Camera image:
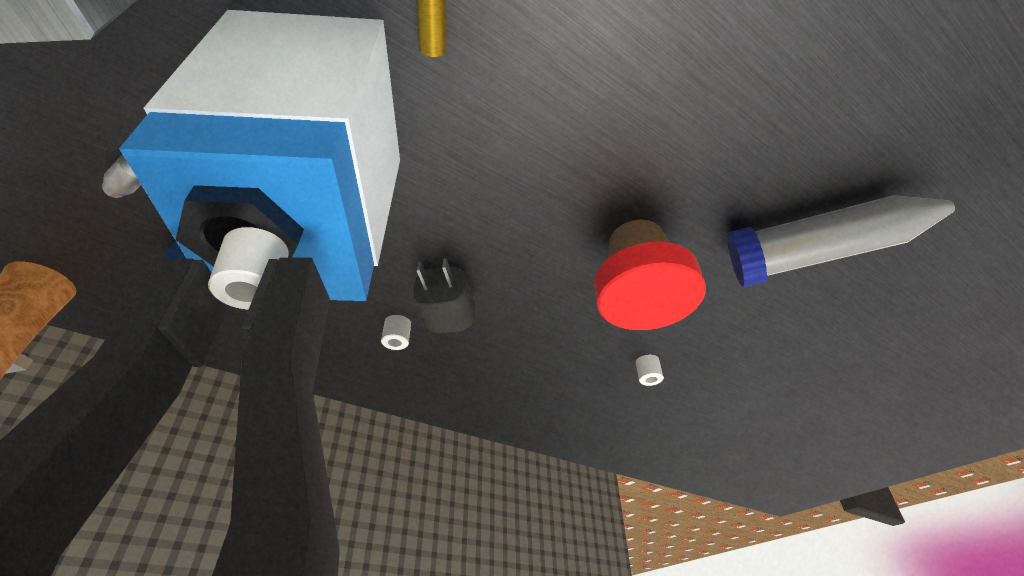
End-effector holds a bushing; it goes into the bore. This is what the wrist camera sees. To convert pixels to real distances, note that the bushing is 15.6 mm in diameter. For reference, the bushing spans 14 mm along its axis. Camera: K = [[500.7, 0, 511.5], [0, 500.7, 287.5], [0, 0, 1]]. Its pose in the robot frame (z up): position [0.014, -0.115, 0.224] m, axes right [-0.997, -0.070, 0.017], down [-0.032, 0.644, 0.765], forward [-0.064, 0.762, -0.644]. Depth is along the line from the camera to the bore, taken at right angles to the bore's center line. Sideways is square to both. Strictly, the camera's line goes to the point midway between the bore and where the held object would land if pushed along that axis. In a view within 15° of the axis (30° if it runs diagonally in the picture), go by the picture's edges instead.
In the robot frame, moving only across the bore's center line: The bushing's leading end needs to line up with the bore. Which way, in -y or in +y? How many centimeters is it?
-y, 0.13 cm
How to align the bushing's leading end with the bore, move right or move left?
left
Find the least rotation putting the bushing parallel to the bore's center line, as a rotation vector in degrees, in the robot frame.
[2, 5, 0]
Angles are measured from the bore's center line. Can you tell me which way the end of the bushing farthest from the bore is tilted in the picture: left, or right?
Right
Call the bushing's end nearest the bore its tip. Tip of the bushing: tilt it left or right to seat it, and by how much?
Right by 4.9°
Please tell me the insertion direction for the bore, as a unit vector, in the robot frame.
[0.00, 0.00, -1.00]
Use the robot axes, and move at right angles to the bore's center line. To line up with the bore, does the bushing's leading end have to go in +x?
yes
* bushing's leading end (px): (256, 248)
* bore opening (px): (237, 242)
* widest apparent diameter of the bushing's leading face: 66 px
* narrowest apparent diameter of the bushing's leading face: 38 px
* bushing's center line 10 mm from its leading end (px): (247, 277)
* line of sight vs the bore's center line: 50.7 degrees
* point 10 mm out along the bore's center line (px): (223, 270)
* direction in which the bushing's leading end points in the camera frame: [-0.10, -0.78, 0.61]
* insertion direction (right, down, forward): [-0.02, -0.76, 0.64]
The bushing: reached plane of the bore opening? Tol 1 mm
yes
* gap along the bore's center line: 0.08 cm
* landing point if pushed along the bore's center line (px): (257, 246)
